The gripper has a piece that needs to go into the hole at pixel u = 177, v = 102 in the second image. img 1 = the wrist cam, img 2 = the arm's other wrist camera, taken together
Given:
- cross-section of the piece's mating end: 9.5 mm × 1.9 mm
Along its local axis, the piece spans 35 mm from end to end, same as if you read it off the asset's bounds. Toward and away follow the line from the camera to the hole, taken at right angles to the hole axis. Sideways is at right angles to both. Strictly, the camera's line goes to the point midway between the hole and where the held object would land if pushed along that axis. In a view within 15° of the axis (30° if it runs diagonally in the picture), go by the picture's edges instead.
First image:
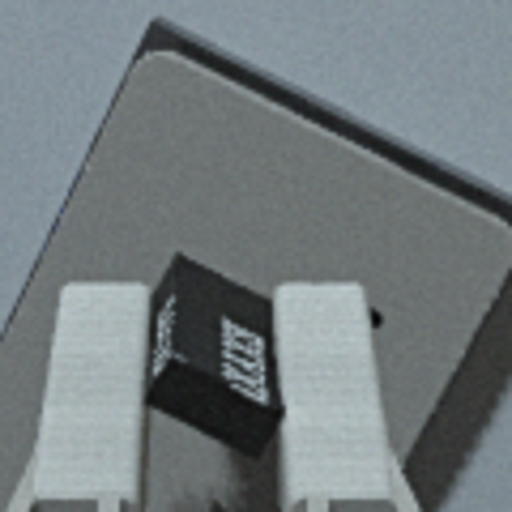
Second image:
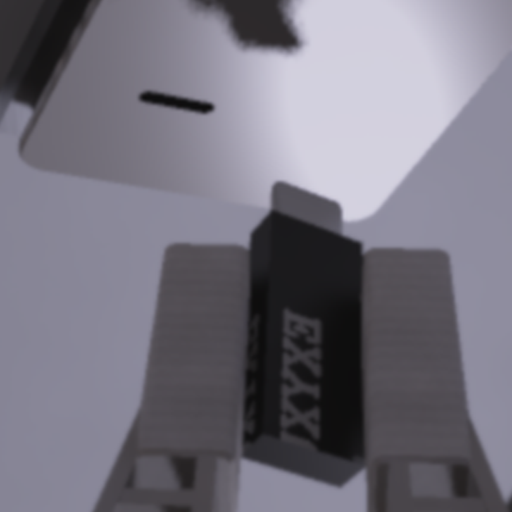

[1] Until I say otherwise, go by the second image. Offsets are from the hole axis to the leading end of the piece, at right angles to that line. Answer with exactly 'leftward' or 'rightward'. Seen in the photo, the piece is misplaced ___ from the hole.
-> rightward
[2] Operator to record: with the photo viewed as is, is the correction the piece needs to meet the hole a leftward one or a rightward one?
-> Leftward
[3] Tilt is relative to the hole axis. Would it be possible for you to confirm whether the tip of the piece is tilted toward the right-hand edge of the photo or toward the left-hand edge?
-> It is tilted toward the right-hand edge.
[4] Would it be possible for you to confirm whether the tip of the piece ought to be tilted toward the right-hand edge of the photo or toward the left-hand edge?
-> It ought to be tilted toward the left-hand edge.
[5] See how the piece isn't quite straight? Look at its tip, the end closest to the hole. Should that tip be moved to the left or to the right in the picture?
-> Left
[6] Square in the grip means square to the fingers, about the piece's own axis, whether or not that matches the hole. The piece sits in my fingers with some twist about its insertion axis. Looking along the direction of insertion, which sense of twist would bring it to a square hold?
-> Counterclockwise
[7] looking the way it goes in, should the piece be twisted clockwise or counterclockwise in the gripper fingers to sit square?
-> counterclockwise
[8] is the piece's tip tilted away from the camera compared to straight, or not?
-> yes
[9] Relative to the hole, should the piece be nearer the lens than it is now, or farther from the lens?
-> Nearer
